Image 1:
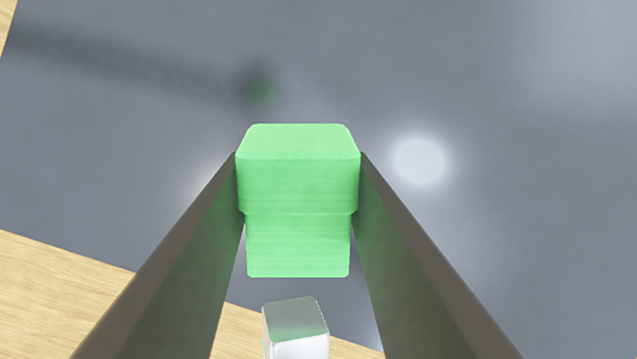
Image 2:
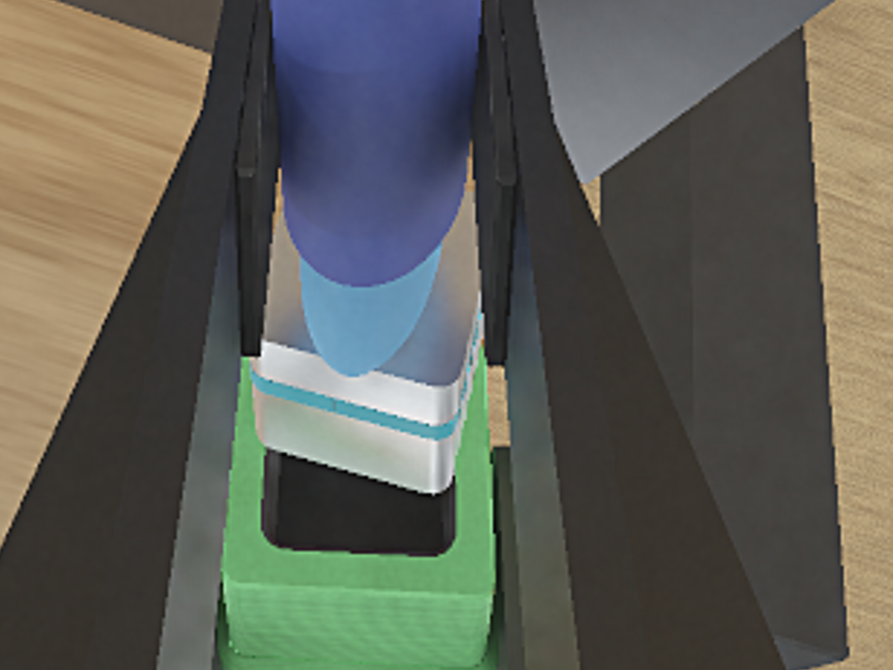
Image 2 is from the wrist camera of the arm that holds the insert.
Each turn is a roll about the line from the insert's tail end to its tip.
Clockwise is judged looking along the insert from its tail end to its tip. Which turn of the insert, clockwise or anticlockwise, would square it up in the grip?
Anticlockwise
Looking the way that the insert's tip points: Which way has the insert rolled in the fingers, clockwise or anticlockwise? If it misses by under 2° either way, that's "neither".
Clockwise
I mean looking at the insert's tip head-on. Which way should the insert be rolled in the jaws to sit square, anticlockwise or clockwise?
Clockwise
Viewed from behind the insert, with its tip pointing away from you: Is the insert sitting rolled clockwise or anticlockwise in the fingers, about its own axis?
Clockwise
